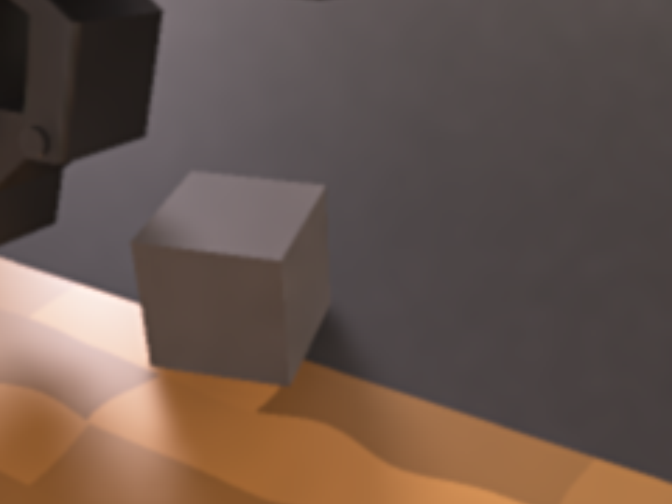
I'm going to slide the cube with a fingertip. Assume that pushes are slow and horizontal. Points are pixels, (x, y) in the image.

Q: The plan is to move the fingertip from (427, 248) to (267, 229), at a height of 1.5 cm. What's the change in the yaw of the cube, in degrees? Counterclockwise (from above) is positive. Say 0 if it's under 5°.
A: 61
